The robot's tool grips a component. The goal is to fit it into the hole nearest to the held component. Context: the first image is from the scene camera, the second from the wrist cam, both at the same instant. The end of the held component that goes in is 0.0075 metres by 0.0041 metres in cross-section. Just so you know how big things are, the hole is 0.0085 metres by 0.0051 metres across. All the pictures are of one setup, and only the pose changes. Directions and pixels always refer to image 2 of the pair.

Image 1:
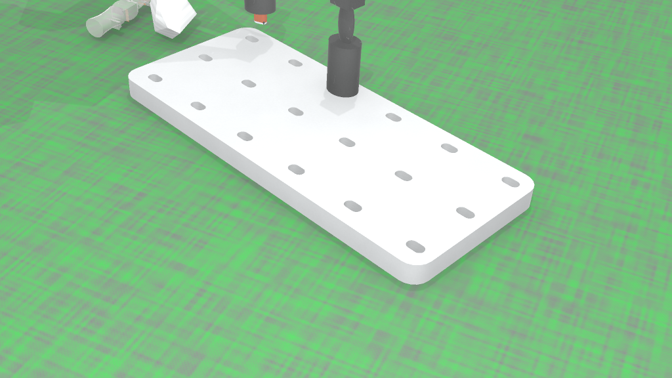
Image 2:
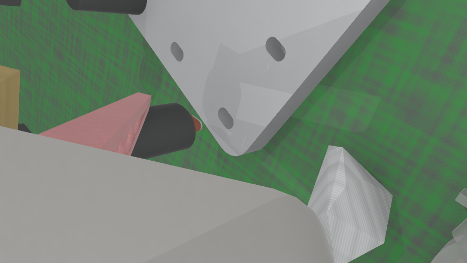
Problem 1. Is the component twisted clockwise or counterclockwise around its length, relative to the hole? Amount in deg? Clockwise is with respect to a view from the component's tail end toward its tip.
Counterclockwise, 19°
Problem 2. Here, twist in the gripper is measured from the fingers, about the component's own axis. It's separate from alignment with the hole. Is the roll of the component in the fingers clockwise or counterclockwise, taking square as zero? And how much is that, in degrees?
Clockwise, 2°
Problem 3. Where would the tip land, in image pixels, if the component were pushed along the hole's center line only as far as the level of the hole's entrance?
[216, 119]

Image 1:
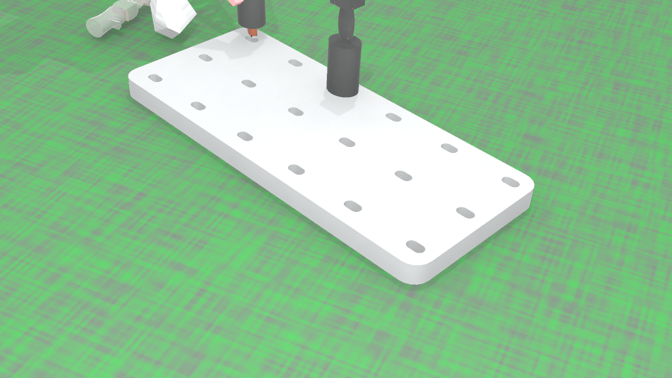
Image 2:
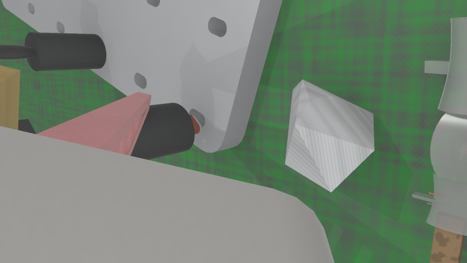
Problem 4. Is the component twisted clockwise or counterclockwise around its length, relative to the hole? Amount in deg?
Clockwise, 21°
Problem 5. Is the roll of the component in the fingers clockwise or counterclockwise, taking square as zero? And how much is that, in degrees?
Clockwise, 19°
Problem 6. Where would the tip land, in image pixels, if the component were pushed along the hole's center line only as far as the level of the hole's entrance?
[198, 123]

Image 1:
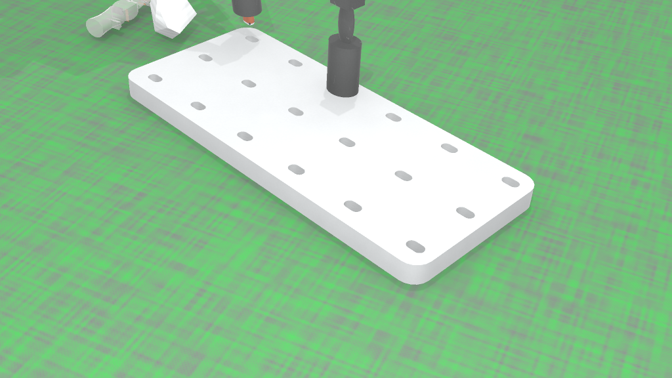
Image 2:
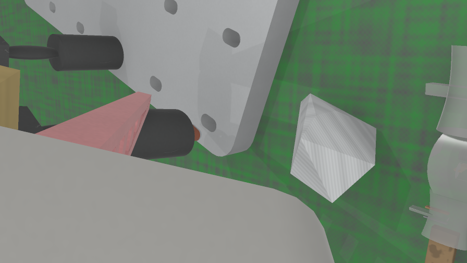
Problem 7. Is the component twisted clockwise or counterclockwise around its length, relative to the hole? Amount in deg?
Clockwise, 5°
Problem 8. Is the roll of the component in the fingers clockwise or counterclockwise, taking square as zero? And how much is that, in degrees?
Clockwise, 5°
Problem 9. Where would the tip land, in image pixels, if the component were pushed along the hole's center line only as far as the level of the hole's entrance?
[213, 128]

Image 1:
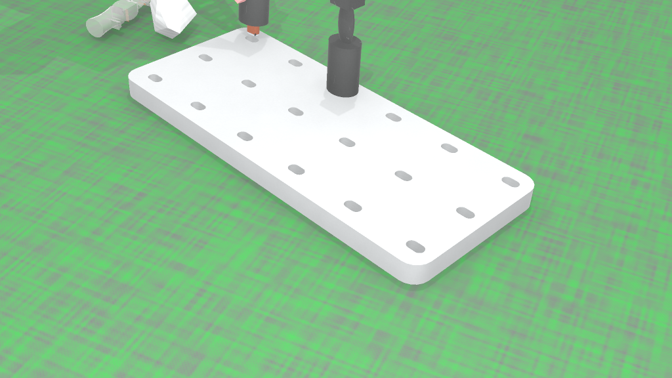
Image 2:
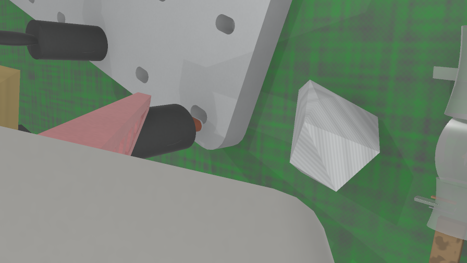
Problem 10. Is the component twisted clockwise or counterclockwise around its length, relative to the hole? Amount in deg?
Counterclockwise, 8°
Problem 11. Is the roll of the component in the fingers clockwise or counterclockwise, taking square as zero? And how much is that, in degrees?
Counterclockwise, 8°
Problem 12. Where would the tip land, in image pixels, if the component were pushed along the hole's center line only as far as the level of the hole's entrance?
[200, 122]

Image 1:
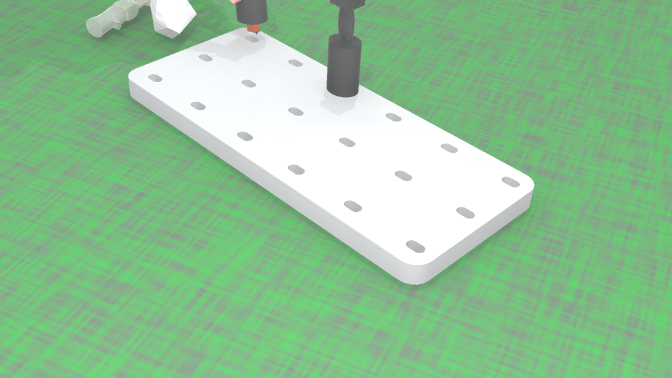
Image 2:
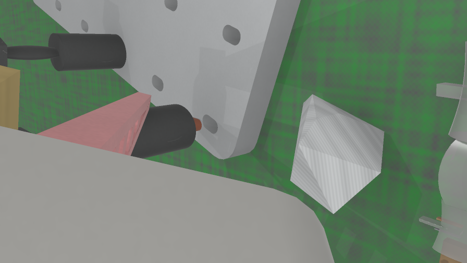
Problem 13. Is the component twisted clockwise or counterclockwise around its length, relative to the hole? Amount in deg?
Counterclockwise, 16°
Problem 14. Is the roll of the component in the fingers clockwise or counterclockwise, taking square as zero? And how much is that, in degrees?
Counterclockwise, 16°
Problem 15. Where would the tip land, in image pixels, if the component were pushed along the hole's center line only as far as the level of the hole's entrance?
[207, 121]
